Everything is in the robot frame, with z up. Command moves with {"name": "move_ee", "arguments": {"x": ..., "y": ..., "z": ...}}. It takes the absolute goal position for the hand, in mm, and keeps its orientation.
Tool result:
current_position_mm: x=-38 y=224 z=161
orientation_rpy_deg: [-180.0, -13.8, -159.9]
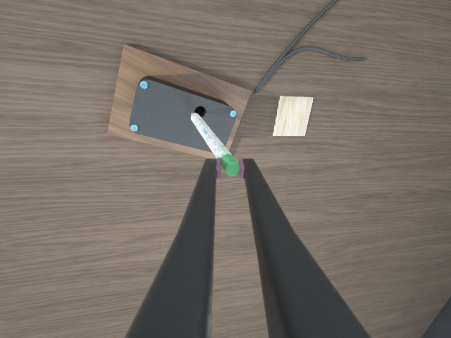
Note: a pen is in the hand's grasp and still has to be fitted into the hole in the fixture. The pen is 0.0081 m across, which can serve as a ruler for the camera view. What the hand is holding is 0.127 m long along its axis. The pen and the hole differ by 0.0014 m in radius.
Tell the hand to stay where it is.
{"name": "move_ee", "arguments": {"x": -38, "y": 224, "z": 161}}
